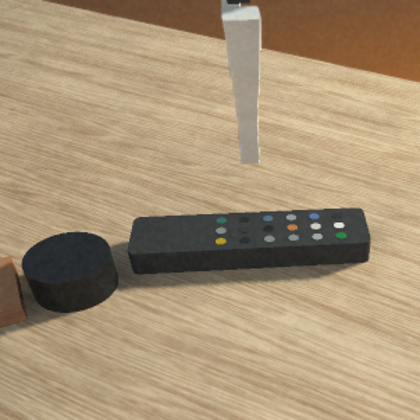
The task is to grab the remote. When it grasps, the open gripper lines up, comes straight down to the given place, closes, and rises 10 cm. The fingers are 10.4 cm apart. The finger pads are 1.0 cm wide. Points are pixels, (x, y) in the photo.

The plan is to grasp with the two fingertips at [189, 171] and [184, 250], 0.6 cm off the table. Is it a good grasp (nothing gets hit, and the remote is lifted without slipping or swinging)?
No.
